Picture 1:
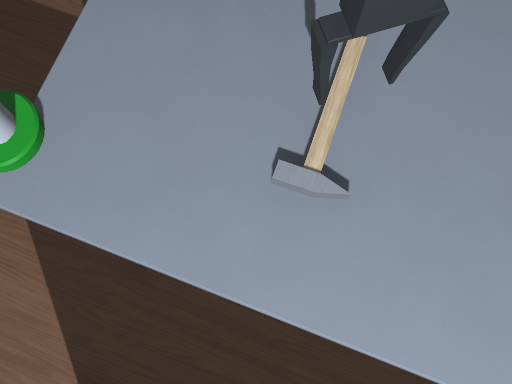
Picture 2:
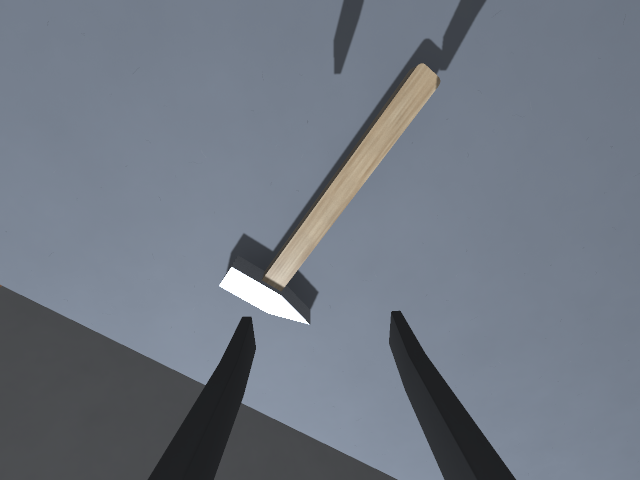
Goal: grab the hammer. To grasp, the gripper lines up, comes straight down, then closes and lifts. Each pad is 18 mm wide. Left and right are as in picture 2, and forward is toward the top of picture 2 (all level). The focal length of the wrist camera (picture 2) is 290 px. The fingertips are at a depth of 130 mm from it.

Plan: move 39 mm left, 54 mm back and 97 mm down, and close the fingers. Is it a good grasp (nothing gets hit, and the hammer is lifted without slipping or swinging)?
No

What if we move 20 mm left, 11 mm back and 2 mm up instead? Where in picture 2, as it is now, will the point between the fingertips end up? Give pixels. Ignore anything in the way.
[278, 352]

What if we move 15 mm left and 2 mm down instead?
[288, 328]
